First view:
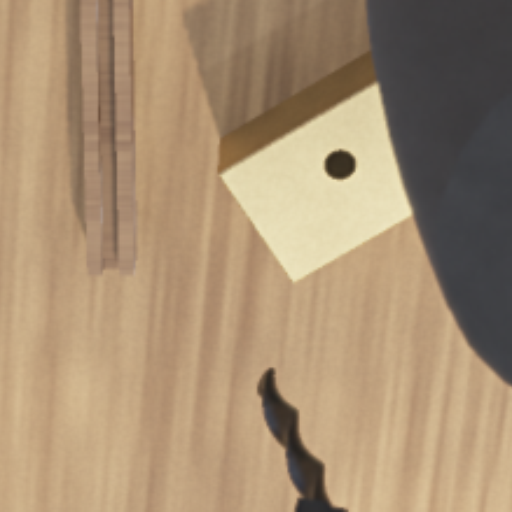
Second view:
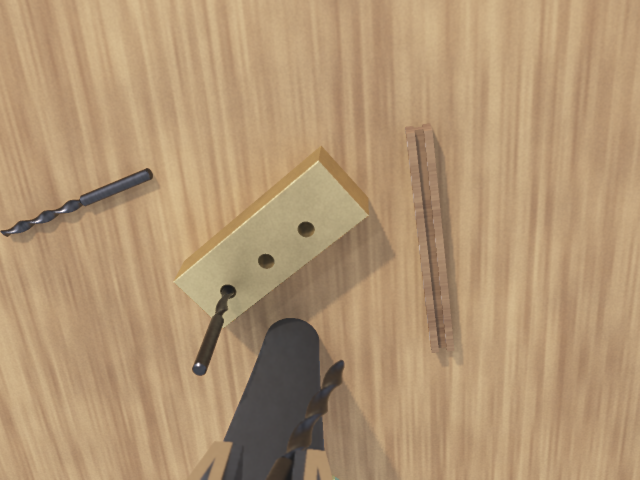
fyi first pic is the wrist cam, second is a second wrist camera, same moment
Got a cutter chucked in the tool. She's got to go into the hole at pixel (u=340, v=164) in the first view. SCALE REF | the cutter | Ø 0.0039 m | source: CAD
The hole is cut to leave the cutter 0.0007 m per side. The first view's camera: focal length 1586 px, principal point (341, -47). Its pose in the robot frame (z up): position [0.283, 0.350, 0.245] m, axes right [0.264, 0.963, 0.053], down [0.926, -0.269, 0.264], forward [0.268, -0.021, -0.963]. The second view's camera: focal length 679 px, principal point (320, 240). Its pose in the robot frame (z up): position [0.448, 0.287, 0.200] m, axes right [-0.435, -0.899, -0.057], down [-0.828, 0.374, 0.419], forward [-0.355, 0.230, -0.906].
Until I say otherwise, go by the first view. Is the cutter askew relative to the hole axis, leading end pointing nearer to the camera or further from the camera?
Nearer

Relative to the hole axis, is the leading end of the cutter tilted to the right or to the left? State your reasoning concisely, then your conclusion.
Leading end at (266, 381)
20 mm back along its center line: (317, 491)
If it were straight, that would be at (267, 484)
The difference has a component of 48.5 px to the right
At about 9.84 px/mm, that's 48.5 / 9.84 = 4.9 mm
Its back end leans asin(4.9 / 20) = 14° that way, so its leading end points to the left
Answer: Left

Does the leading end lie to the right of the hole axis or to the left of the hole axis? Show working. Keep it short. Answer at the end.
Leading end at (266, 381), hole at (340, 164)
Gap along the axis ≈ 68.6 mm
Pushed straight in, it lands at (263, 150)
Its miss has a component of 75.8 px to the left
Scale that way ≈ 6.43 px/mm
Offset = 75.8 / 6.43 = 11.8 mm
Answer: Left

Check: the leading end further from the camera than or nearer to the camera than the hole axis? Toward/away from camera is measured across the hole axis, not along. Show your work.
The first view: leading end at (266, 381), hole at (340, 164)
The second view: leading end at (340, 367), hole at (306, 229)
Let g be the gap along the axis, d the offset away from the first view's camera, and s the offset to the right in the first view
s ≈ -11.8 mm
In the first view it looks 23.2 mm out along the axis: 0.39 g + 0.92 d + 0.06 s = 23.2
In the second view it looks 26.7 mm out along the axis: 0.41 g - 0.83 d + 0.37 s = 26.7
Solving: g = 69.1 mm, d = -3.3 mm
Answer: Nearer
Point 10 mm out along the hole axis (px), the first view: (343, 190)
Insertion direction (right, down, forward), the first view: [-0.05, -0.26, 0.96]
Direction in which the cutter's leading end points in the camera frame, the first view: [-0.30, -0.32, 0.90]
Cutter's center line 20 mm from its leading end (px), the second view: (308, 426)
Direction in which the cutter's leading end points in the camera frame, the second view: [0.32, -0.37, 0.87]
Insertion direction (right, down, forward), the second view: [0.06, -0.42, 0.91]
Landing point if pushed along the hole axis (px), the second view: (347, 231)
